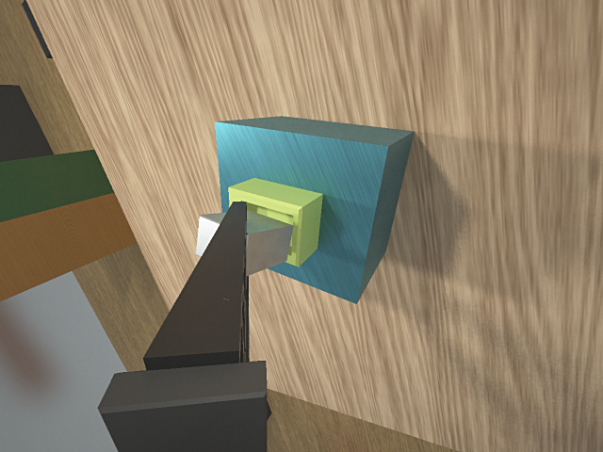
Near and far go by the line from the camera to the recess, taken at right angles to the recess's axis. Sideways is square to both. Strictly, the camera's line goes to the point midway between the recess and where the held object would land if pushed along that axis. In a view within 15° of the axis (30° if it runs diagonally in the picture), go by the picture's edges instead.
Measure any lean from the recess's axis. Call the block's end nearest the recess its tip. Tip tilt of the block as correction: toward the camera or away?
As correction, the tip should be tilted 7° toward the camera.
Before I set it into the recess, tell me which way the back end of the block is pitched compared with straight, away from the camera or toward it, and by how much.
Toward the camera by 7°
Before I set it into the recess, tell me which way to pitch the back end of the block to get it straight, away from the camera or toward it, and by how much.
Away from the camera by 7°
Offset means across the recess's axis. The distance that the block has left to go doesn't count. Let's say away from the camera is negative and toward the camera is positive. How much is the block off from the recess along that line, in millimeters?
+5.9 mm
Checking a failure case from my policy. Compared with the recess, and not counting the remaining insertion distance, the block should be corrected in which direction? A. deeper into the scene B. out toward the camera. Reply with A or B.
A
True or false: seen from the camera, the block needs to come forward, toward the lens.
False
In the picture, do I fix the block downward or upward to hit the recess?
Fix it upward in the picture.
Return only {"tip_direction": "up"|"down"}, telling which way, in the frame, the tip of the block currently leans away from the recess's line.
{"tip_direction": "down"}
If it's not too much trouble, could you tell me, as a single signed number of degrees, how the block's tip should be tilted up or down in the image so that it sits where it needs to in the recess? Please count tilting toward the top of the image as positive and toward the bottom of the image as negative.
+14°
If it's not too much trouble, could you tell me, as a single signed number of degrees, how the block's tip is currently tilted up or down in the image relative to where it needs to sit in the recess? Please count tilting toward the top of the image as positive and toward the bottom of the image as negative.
-14°
